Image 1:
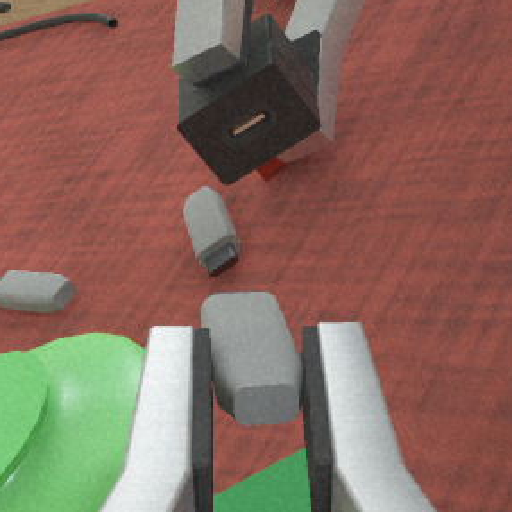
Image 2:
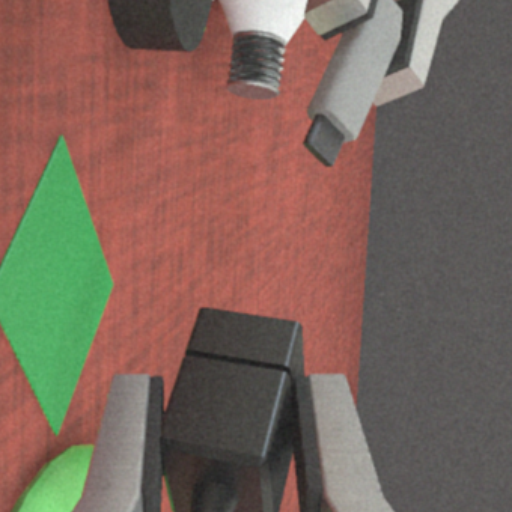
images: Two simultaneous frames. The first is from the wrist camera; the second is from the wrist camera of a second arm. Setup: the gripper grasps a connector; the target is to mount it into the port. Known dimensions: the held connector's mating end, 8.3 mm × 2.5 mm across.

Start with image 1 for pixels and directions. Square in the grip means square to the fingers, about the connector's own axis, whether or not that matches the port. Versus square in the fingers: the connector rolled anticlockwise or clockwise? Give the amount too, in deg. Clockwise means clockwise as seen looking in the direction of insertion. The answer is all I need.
1° anticlockwise
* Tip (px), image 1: (234, 299)
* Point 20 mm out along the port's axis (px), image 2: (280, 261)
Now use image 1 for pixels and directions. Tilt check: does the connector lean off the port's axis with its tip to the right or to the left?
Left
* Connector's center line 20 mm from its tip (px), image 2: (354, 74)
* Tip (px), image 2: (317, 155)
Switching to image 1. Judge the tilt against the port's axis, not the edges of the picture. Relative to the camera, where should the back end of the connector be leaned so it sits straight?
Away from the camera
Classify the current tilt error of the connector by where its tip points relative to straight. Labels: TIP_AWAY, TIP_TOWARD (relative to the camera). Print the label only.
TIP_AWAY
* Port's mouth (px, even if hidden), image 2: (253, 356)
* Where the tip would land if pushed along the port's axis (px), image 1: (230, 135)
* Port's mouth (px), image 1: (249, 126)
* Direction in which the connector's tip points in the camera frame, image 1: [-0.09, -0.18, 0.98]
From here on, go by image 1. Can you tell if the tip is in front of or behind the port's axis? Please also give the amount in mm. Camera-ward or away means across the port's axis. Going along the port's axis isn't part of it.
2 mm behind
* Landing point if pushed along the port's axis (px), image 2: (257, 371)
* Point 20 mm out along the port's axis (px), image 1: (252, 182)
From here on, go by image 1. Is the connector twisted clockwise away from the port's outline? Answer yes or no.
Yes
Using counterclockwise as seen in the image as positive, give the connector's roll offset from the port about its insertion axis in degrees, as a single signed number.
-35
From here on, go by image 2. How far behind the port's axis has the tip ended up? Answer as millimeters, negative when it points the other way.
4
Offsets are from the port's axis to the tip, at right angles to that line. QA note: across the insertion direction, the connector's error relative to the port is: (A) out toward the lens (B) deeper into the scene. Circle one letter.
B
